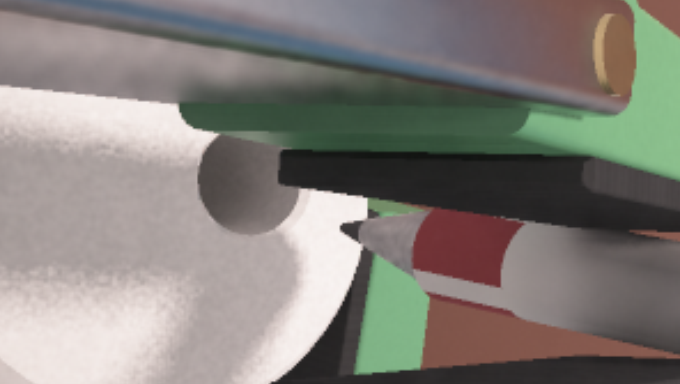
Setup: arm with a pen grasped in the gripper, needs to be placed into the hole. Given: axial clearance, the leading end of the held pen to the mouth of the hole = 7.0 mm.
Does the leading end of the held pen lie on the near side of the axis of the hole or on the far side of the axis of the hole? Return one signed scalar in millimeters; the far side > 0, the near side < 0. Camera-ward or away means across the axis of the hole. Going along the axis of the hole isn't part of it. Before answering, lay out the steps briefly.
Leading end at (344, 227), hole at (256, 180)
Gap along the axis ≈ 7.0 mm
Pushed straight in, it lands at (293, 223)
Its miss has a component of 39.9 px to the far side
Scale that way ≈ 8.86 px/mm
Offset = 39.9 / 8.86 = 4.5 mm
Final answer: 4.5
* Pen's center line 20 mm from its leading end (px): (498, 259)
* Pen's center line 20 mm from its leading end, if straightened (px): (498, 239)
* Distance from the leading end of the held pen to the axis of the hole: 6.2 mm
